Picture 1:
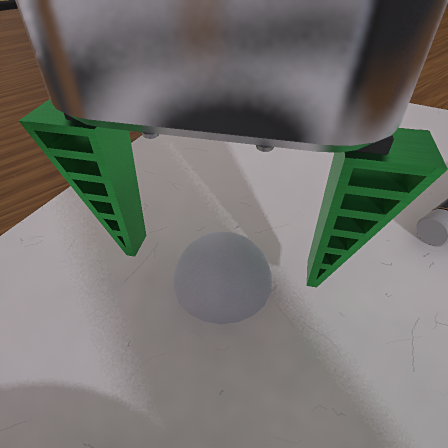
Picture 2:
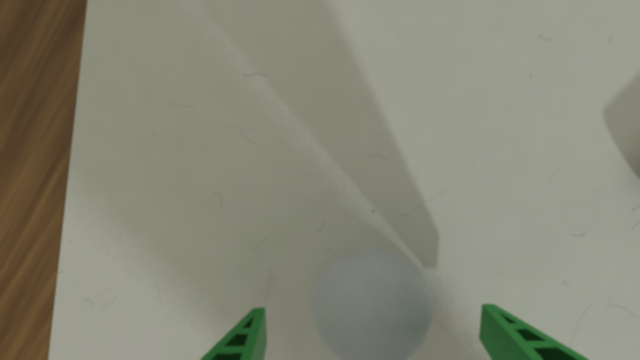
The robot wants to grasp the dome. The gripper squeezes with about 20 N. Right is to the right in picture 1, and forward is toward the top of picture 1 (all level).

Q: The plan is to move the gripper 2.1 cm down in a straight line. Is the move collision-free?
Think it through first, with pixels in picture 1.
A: Path of the gripper's tip: [220, 259] to [220, 286]
Height above the table: 1.5 cm to -0.6 cm
After 1.6 cm, a finger hits the table at [311, 282].
Answer: No.
